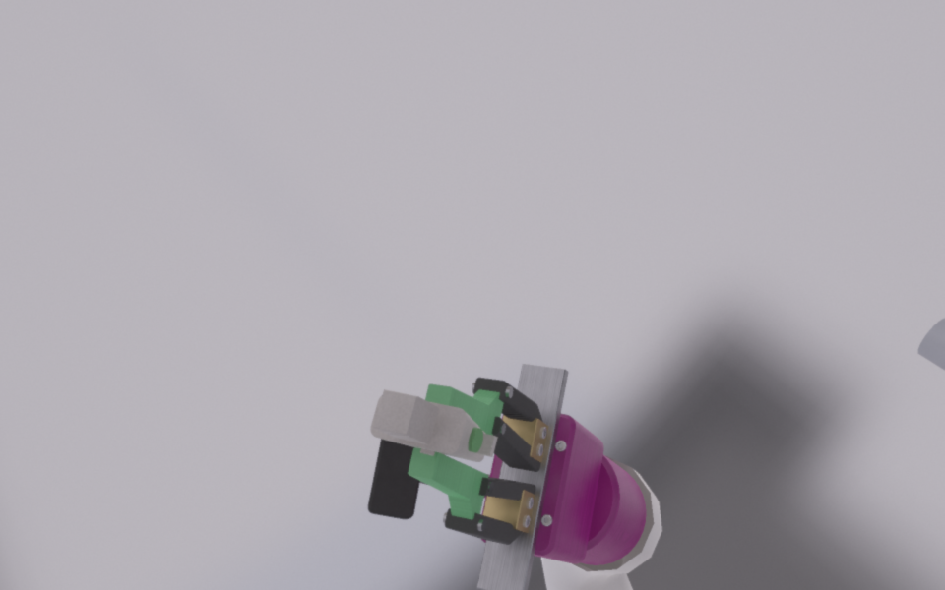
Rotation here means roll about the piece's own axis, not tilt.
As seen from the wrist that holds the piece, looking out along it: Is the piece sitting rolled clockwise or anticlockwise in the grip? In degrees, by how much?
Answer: 2.6° anticlockwise
